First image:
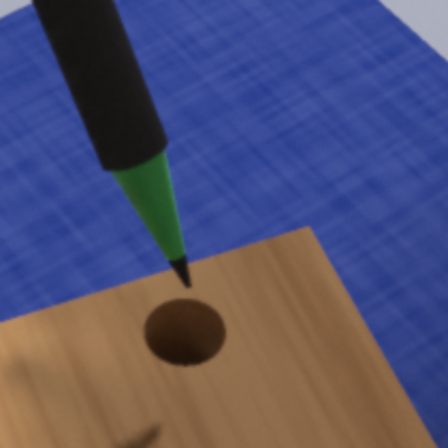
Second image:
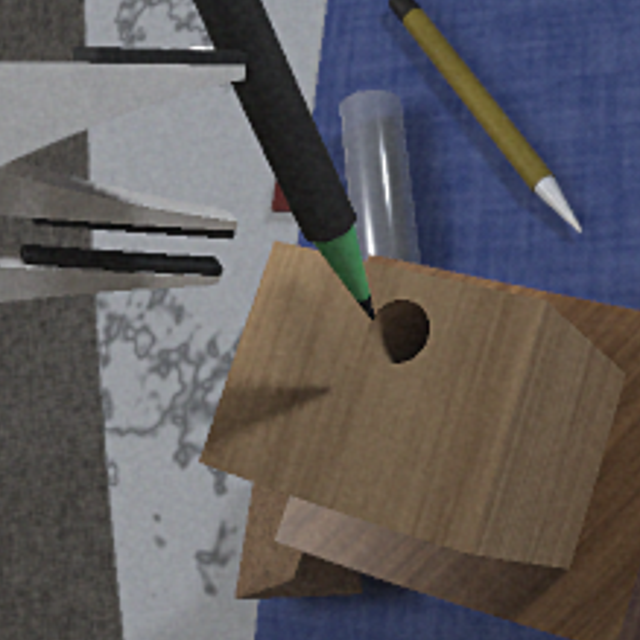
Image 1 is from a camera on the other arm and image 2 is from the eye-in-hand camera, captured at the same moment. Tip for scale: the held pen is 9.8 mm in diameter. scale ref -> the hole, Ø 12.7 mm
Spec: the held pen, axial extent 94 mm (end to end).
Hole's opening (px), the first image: (184, 331)
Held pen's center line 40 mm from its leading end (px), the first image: (84, 28)
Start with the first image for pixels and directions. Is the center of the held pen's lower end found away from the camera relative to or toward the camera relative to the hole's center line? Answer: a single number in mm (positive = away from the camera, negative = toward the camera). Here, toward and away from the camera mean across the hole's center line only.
-0.3
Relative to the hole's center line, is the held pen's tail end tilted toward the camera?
No
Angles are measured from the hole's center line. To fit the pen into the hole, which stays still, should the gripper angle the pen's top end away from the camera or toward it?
Angle the top end 25 degrees toward the camera.
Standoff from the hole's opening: 12.1 mm
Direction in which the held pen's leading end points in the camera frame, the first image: [0.36, 0.77, 0.53]
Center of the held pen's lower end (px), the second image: (372, 317)
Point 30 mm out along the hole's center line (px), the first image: (191, 204)
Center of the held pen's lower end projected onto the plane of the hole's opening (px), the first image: (185, 333)
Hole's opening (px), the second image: (398, 331)
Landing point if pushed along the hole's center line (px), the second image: (398, 333)
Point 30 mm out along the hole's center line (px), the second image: (330, 289)
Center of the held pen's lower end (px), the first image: (188, 286)
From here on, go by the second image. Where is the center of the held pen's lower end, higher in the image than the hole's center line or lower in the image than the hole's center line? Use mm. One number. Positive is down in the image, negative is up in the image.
0.4
